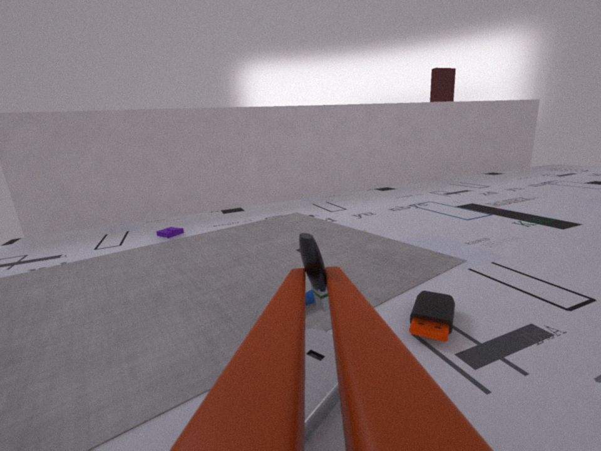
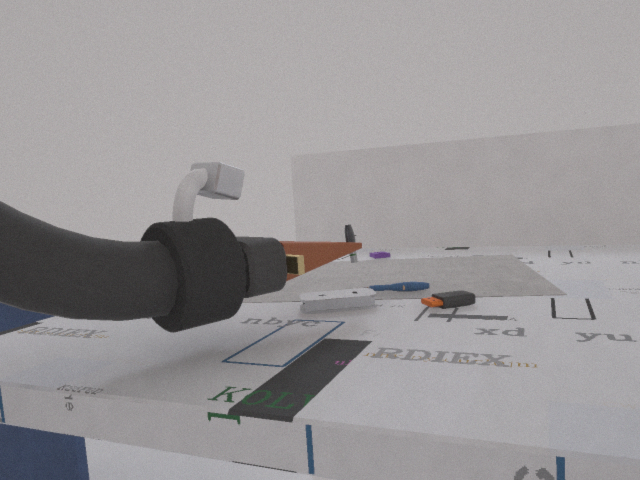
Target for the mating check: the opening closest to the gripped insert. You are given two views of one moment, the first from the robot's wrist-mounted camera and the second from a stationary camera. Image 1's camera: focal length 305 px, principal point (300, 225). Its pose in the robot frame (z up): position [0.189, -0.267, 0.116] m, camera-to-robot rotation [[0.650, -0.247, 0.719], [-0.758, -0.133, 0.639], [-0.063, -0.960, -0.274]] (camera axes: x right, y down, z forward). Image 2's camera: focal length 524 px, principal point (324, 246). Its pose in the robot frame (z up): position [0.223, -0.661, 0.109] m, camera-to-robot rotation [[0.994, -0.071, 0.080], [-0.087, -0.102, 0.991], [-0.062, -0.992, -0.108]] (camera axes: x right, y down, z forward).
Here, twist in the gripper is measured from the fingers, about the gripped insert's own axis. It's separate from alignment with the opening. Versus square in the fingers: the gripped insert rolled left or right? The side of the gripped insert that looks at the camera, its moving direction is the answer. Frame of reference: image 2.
Right
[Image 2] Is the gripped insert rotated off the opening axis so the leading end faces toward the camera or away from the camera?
Toward
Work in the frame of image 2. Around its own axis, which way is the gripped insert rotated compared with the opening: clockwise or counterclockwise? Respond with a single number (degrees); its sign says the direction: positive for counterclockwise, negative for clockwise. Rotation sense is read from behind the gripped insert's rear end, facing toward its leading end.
-28
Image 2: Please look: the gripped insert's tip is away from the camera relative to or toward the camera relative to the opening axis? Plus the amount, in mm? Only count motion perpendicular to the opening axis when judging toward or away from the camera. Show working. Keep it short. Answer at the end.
Image 2: leading end at (354, 262), opening at (354, 292)
Image 1: leading end at (323, 306), opening at (315, 355)
Let g be the gap along the axis, d the offset away from image 2's camera, and s the offset to the right in image 2
s ≈ 1.3 mm
In image 2 it looks 27.2 mm out along the axis: 0.98 g + 0.2 d = 27.2
In image 1 it looks 5.1 mm across the axis (right is positive): -0.67 d + 0.74 s = 5.1
Solving: g = 29.0 mm, d = -6.2 mm
=> Toward, 6.2 mm
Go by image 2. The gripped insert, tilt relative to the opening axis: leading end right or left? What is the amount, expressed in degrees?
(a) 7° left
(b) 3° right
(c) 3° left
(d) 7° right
d
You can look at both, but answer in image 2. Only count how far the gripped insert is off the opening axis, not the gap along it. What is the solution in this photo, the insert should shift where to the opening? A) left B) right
A
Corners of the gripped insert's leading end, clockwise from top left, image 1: (316, 304), (323, 301), (331, 308), (324, 311)
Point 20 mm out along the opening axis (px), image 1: (313, 319)
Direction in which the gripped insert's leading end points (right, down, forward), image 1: [0.24, 0.94, 0.24]
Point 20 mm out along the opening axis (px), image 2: (353, 271)
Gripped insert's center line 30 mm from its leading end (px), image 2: (348, 230)
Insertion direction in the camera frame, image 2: [0.06, 0.99, 0.11]
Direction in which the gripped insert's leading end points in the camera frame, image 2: [0.17, 0.98, -0.04]
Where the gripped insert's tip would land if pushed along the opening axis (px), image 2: (356, 293)
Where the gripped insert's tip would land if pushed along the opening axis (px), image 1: (326, 359)
